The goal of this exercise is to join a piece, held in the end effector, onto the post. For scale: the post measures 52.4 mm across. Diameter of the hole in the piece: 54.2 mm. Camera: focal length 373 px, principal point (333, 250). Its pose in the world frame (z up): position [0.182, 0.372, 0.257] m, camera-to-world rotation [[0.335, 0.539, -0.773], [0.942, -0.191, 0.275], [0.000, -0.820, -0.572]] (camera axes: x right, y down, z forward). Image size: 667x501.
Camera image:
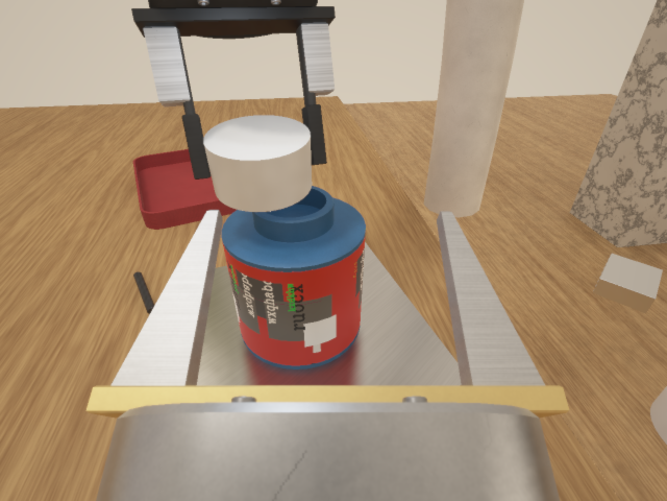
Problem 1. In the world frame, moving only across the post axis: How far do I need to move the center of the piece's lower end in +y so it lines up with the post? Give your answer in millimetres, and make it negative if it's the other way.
17.1
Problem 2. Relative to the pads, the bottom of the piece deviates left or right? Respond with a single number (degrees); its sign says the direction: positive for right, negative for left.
1
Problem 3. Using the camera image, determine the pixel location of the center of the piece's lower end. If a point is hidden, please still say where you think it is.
(264, 184)
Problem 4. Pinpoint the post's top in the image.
(292, 200)
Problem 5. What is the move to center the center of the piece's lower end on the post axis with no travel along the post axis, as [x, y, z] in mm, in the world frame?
[-0.8, 17.1, 0.0]
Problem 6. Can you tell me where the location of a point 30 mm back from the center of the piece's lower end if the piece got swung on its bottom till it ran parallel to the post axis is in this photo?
(258, 134)
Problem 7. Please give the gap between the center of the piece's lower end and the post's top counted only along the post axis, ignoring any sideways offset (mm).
14.2 mm
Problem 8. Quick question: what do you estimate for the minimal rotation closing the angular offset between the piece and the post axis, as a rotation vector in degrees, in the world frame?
[-2, -6, 0]
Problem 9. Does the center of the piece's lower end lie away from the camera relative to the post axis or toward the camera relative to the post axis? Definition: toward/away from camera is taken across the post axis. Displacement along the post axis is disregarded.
toward
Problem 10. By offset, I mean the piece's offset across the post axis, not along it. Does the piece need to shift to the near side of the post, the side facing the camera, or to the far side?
far
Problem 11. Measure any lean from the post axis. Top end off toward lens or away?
toward
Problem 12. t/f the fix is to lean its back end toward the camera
false
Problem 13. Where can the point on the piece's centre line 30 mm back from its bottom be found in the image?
(258, 137)
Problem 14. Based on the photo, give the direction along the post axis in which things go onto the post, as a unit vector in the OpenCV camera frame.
[0.00, 0.82, 0.57]
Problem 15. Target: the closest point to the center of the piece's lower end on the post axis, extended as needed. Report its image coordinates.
(291, 180)
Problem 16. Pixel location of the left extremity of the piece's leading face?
(215, 188)
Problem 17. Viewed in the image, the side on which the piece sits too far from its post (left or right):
Left
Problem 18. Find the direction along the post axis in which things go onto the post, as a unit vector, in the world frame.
[0.00, 0.00, -1.00]
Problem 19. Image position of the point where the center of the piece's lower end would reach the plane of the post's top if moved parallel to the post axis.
(266, 205)
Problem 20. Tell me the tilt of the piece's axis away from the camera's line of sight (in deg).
59°
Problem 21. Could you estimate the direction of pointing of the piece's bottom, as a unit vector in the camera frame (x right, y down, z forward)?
[-0.01, 0.75, 0.66]
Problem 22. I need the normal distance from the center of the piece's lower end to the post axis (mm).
17.1 mm
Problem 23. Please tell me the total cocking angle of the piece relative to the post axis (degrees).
6°
